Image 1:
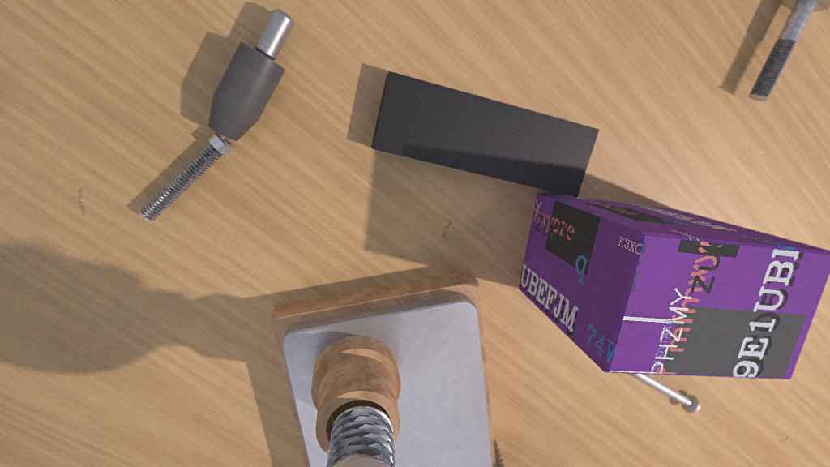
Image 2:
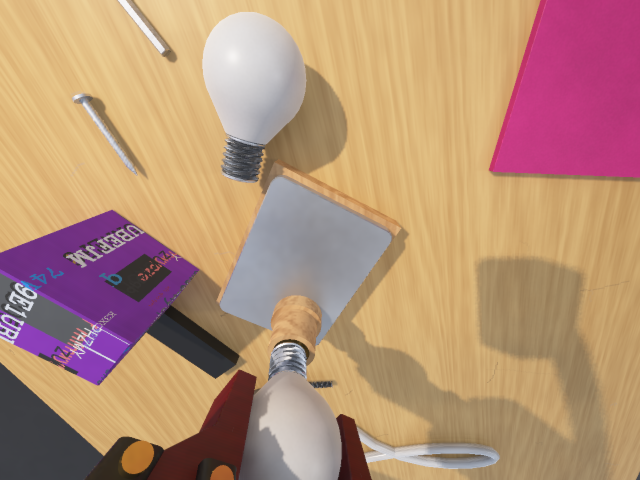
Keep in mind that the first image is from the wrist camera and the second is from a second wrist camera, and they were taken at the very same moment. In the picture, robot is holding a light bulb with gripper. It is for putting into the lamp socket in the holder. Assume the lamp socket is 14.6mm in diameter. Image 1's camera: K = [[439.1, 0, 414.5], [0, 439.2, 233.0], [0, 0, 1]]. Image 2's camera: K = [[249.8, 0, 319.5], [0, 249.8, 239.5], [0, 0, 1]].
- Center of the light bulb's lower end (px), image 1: (362, 428)
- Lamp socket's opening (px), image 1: (358, 427)
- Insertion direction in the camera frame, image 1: [-0.16, -0.25, 0.96]
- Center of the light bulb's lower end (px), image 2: (288, 354)
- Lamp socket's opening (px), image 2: (291, 352)
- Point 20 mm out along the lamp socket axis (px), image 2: (282, 403)
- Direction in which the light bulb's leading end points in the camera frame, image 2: [-0.09, -0.36, 0.93]
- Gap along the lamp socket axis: 1.0 mm
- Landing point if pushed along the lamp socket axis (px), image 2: (288, 352)
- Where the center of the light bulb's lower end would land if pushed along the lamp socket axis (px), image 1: (362, 425)
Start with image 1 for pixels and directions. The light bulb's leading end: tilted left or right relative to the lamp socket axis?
Right
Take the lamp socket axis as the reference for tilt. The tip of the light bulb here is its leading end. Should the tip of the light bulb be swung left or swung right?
It should be swung left.
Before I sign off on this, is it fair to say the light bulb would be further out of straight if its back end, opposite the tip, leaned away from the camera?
Yes
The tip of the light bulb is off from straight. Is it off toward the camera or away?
toward
